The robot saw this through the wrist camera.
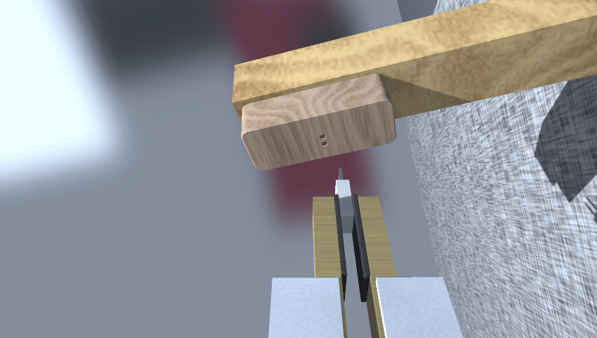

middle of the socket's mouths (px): (323, 140)
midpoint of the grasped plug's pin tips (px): (340, 173)
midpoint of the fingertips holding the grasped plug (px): (344, 207)
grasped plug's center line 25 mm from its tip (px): (345, 220)
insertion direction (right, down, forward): [-0.06, -0.74, 0.67]
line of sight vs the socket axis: 45°
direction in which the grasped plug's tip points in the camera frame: [0.00, -0.60, 0.80]
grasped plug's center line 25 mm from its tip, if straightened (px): (349, 230)
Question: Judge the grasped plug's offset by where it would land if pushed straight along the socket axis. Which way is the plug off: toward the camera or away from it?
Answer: Away from the camera, 14.3 mm.
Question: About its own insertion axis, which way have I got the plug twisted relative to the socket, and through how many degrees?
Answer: Clockwise, through 14 degrees.
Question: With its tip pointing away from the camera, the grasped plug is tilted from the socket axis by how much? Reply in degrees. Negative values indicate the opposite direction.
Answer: +12
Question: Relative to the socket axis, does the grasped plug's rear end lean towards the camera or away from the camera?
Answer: towards
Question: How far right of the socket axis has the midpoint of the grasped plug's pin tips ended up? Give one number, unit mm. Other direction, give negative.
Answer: +3.9
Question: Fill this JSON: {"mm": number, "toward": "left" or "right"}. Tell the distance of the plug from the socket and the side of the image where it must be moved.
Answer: {"mm": 3.9, "toward": "left"}
